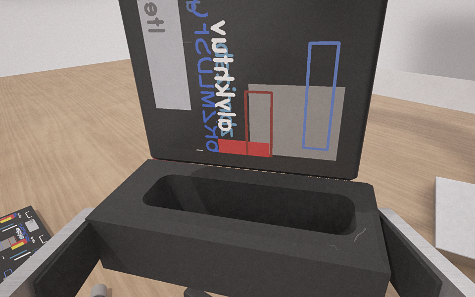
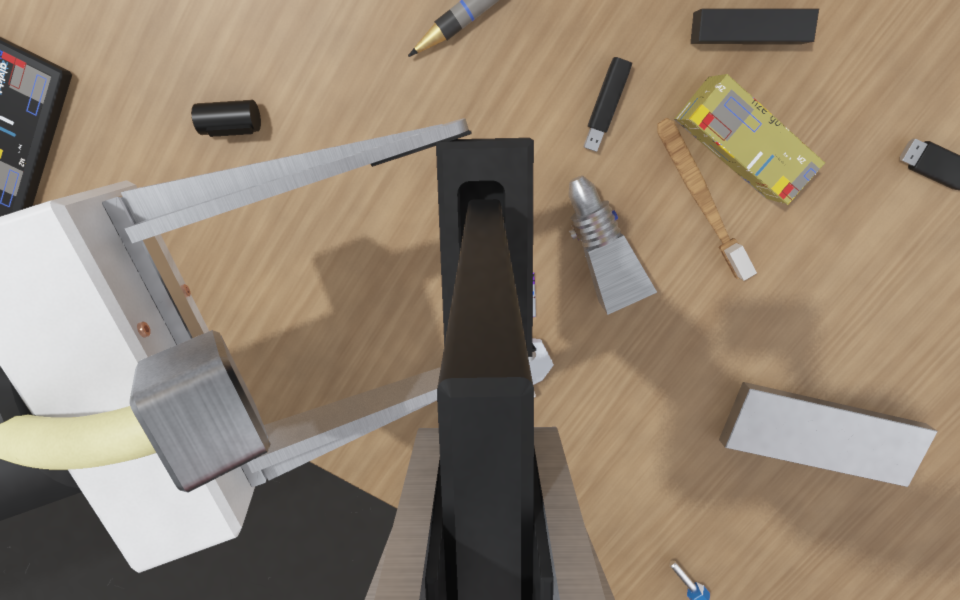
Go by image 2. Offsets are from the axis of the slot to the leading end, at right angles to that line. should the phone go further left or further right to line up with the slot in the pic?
further left
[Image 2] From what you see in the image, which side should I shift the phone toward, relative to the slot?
The left
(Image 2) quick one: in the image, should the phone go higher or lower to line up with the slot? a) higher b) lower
a
